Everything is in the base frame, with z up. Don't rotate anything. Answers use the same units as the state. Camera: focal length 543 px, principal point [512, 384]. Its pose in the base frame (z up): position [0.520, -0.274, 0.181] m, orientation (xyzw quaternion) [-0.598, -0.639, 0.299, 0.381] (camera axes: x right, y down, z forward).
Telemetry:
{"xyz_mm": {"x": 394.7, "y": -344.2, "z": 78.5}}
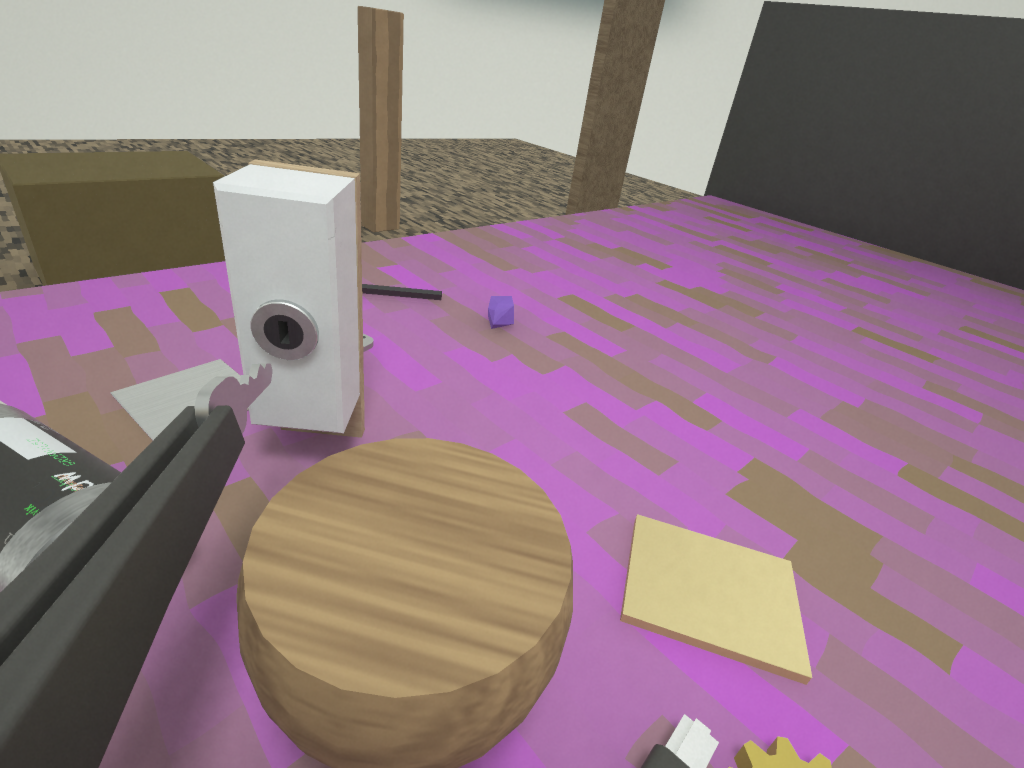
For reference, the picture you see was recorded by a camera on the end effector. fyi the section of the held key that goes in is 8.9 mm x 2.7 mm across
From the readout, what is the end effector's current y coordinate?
-344.2 mm

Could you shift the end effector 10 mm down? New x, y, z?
{"x": 394.7, "y": -344.2, "z": 68.5}
